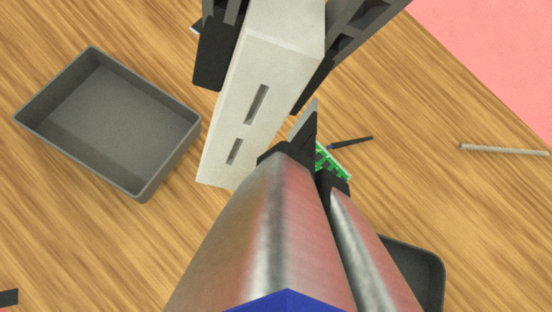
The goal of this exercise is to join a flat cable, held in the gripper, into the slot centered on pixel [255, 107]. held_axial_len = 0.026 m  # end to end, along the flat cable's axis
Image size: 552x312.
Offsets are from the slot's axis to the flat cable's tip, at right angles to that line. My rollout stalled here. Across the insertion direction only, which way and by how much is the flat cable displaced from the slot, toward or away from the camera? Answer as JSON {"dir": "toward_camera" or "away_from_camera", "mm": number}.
{"dir": "toward_camera", "mm": 1.9}
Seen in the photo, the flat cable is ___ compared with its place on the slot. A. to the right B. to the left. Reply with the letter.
A
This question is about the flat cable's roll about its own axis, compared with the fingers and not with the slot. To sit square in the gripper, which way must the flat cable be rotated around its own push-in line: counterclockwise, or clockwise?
It must be rotated clockwise, by 21.3 degrees.
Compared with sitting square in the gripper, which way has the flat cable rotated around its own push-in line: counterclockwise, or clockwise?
It has rotated counterclockwise, by 21.3 degrees.
